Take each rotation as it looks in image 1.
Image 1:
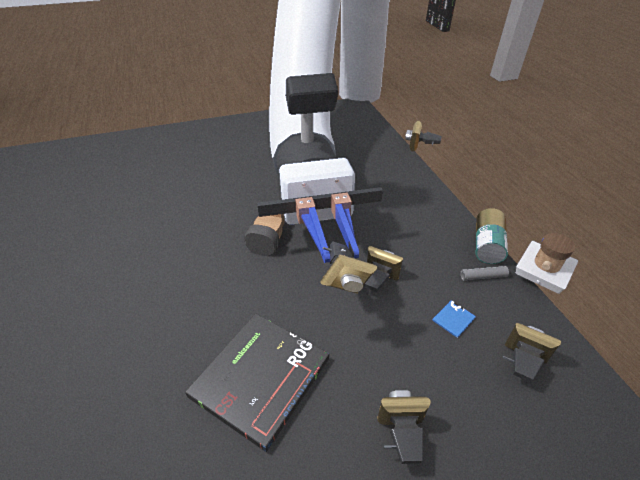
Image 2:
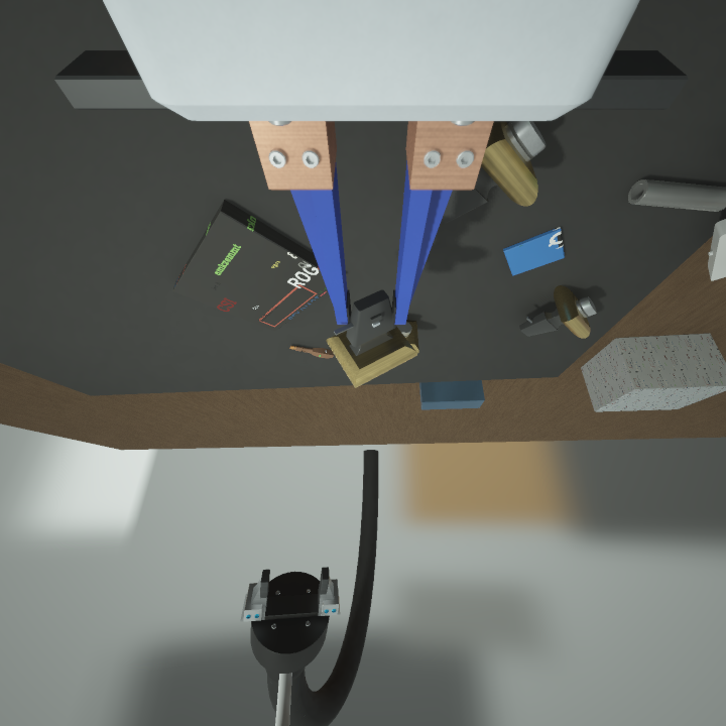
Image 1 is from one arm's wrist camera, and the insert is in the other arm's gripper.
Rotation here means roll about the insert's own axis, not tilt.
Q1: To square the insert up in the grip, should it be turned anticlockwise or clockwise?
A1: Anticlockwise
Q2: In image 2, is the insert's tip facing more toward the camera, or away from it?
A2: Away
